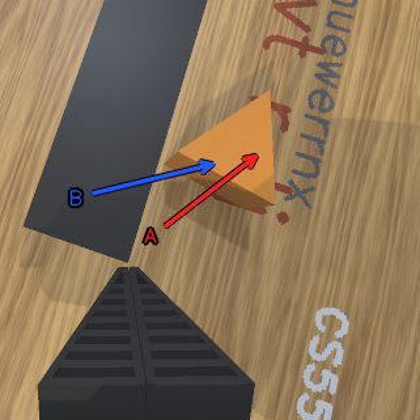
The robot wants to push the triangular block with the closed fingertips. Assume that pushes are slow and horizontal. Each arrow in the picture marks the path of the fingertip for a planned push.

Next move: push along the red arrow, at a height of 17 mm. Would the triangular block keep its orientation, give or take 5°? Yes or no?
No
